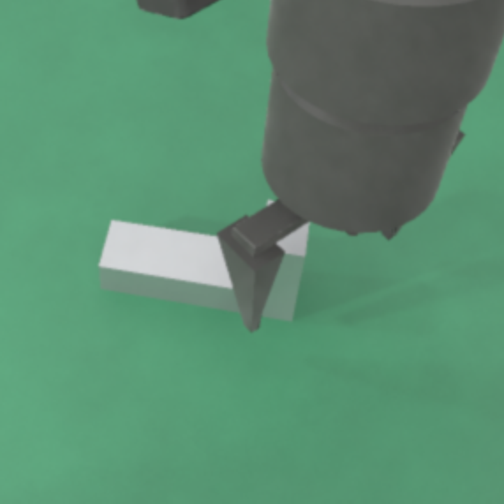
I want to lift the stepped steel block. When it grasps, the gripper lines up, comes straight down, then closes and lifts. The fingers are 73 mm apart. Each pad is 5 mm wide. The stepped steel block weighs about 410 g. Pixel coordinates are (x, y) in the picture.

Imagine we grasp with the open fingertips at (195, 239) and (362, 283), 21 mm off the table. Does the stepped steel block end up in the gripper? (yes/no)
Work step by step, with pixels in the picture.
Way in: clear.
The fingers overlap it by 28 mm from their tips.
Width at the pads: 17 mm
Once gripped, the pads press on it about 5° from head-on.
Weight: about 410 g
Center of mass: (220, 264), 25 mm horizontally from the middle of where it's gripped
The pads can hold that.
Answer: yes
